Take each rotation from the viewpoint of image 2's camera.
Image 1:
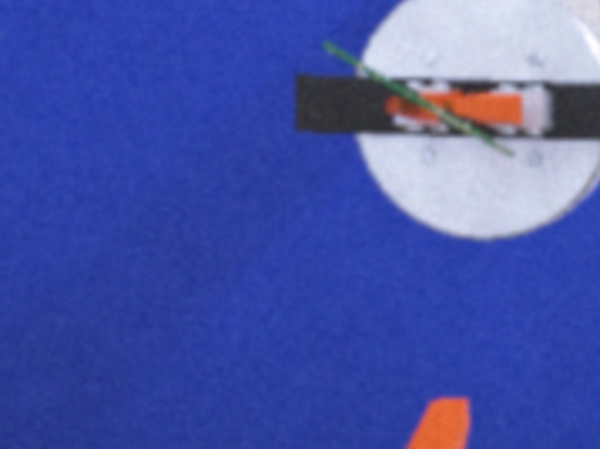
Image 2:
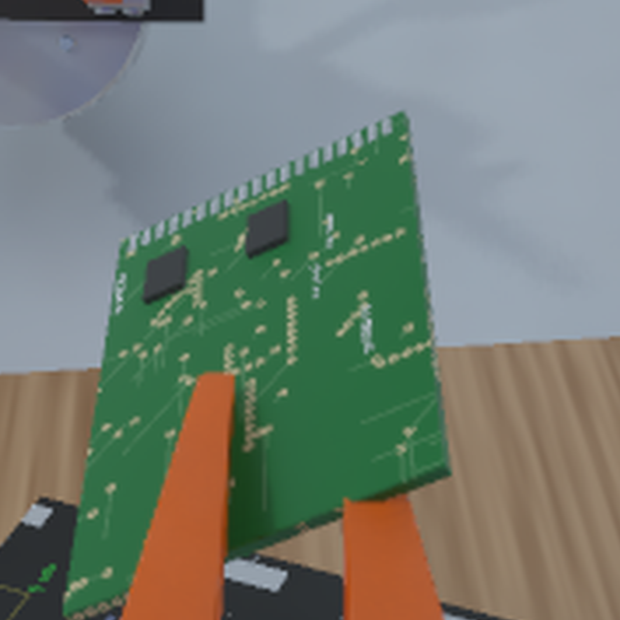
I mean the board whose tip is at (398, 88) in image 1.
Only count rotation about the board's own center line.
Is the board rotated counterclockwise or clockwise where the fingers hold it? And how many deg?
29 deg counterclockwise
